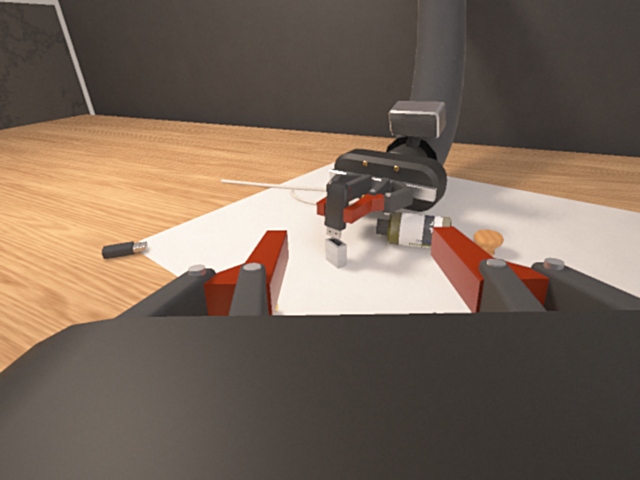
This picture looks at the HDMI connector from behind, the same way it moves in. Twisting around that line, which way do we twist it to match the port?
Clockwise.

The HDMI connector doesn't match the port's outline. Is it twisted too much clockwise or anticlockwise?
anticlockwise

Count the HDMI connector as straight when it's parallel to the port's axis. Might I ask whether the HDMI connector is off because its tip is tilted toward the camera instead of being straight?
Yes

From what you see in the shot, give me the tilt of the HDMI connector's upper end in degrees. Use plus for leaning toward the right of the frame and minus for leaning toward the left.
6.1°

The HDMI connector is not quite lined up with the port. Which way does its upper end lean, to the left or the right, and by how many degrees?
To the right, 6.1°

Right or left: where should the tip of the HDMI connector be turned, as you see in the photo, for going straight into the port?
right

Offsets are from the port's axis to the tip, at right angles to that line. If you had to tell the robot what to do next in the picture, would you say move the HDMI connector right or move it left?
I'd say move it right.

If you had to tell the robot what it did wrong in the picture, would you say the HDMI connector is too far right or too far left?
I'd say it's too far left.
